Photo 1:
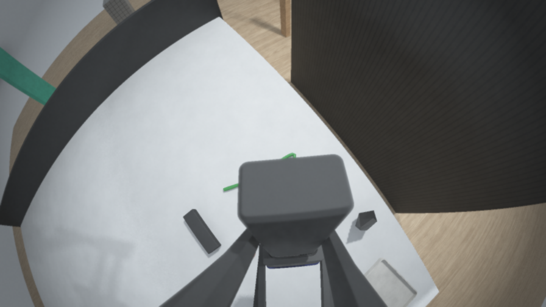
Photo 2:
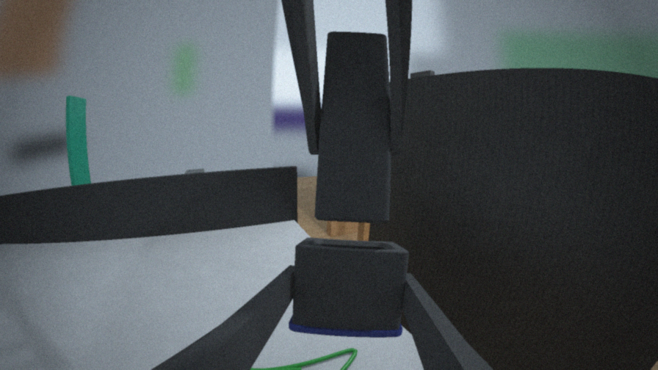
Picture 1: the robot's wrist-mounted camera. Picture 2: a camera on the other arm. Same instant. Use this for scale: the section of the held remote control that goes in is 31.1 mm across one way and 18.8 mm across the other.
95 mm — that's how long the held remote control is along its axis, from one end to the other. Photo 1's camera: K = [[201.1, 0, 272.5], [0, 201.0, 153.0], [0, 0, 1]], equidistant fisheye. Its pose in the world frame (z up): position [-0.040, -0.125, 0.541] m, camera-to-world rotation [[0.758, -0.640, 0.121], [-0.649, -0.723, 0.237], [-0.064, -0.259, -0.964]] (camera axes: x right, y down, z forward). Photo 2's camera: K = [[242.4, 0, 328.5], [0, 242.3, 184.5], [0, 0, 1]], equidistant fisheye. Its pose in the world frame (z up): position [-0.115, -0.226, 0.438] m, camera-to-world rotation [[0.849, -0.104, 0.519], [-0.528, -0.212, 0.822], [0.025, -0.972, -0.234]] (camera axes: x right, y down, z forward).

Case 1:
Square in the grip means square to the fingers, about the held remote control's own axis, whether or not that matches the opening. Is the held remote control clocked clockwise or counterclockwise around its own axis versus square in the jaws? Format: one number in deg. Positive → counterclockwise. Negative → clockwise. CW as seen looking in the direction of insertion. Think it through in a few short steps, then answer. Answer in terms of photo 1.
Across its tip, its midline runs from (271, 244) to (311, 240)
Square in the fingers, that would run from (271, 240) to (311, 243)
So it's rolled about 10° counterclockwise
Final answer: 10

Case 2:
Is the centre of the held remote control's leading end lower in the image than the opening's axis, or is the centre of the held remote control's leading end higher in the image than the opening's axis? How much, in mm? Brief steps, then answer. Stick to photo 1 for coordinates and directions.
Tip at (291, 242), opening at (292, 242)
Gap along the axis ≈ 10.4 mm
Pushed straight in, it lands at (291, 244)
Its miss has a component of 2.5 px down in the image
Scale that way ≈ 1.28 px/mm
Offset = 2.5 / 1.28 = 2.0 mm
Final answer: Lower, 2.0 mm

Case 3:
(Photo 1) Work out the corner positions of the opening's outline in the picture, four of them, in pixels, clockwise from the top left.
(269, 231), (312, 227), (315, 253), (271, 257)

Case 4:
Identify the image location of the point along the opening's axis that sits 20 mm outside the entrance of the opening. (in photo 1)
(293, 237)

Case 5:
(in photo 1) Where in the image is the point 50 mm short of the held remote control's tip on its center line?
(292, 225)

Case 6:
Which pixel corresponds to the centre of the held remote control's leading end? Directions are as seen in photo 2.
(351, 221)

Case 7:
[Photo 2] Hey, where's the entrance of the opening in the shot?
(351, 244)

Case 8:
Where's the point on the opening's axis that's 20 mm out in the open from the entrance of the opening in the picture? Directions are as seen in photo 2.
(354, 199)

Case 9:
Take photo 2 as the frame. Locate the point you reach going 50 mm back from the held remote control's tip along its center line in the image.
(355, 113)

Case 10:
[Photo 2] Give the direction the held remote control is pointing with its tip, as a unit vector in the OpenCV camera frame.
[-0.06, 0.99, -0.11]

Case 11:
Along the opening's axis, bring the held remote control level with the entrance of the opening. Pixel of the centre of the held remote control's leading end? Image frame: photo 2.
(349, 244)

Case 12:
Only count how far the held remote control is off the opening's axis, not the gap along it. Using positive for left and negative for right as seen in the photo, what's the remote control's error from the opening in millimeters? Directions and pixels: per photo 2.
+0.8 mm

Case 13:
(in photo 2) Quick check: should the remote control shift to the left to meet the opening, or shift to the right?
It should shift to the right.
